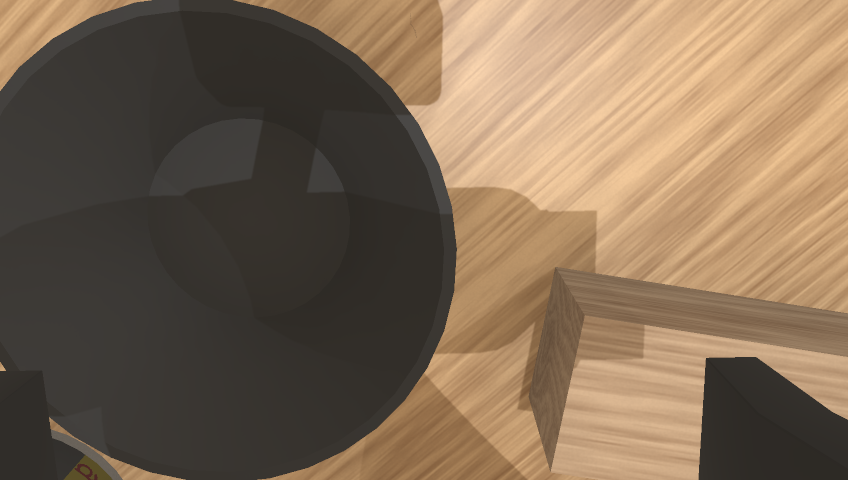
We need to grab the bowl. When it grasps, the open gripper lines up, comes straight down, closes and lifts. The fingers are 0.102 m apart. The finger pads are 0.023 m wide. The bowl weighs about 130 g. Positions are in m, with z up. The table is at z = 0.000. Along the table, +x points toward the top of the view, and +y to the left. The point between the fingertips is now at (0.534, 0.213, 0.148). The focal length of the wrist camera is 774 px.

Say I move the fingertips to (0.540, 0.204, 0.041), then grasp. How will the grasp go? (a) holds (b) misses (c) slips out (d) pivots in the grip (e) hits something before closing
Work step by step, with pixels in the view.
Open fingertips: (256, 244) and (608, 237)
Their height above the table: 0.041 m
Way in: clear.
The fingers overlap it by 0.013 m from their tips.
Width at the pads: 0.013 m
Once gripped, the pads press on it about 15° from head-on.
Weight: about 130 g
Center of mass: (234, 233), 0.063 m horizontally from the middle of where it's gripped
That's more twist than the pads can resist.
Answer: d
